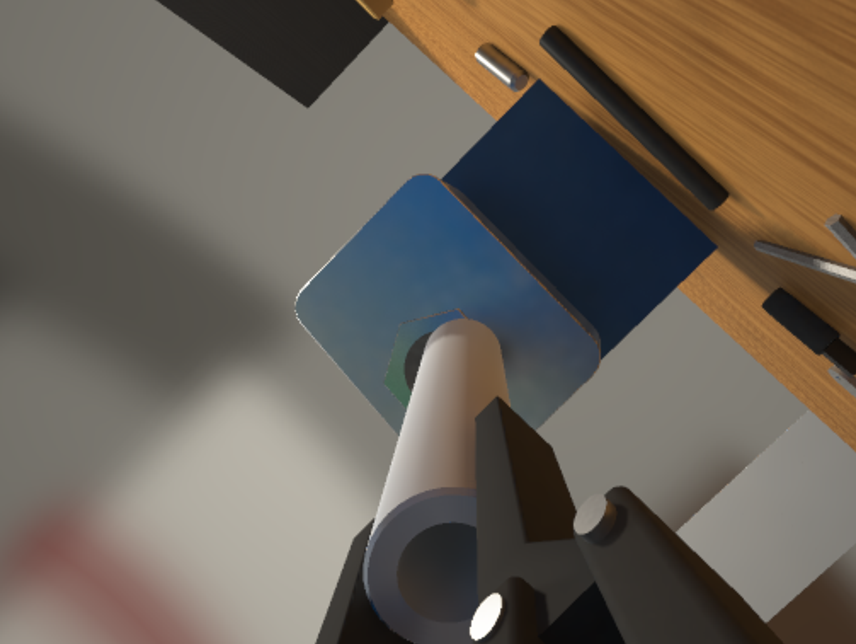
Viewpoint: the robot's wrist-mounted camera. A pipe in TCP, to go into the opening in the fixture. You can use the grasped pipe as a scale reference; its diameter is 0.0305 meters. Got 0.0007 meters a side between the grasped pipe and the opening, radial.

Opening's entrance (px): (441, 369)
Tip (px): (462, 356)
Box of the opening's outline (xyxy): [404, 330, 478, 409]
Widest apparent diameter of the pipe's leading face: 77 px
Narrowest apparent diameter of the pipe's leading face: 74 px
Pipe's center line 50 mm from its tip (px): (460, 407)
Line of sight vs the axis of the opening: 19 degrees
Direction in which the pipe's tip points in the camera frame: [-0.07, -0.09, 0.99]
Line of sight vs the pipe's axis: 18 degrees
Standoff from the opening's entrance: 6.3 mm
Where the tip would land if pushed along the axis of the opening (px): (466, 354)
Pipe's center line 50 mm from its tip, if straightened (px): (422, 381)
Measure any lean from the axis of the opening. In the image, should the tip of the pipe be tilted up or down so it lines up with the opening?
down
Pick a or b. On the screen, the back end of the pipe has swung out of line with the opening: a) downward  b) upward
a
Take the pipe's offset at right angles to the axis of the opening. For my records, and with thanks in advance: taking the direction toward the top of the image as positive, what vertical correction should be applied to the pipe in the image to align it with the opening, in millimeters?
-6.6 mm
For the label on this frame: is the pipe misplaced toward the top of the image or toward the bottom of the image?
Top
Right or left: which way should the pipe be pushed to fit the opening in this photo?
It should be pushed to the left.
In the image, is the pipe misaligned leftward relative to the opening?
No
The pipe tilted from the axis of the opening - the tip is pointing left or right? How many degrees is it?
Left, 13 degrees
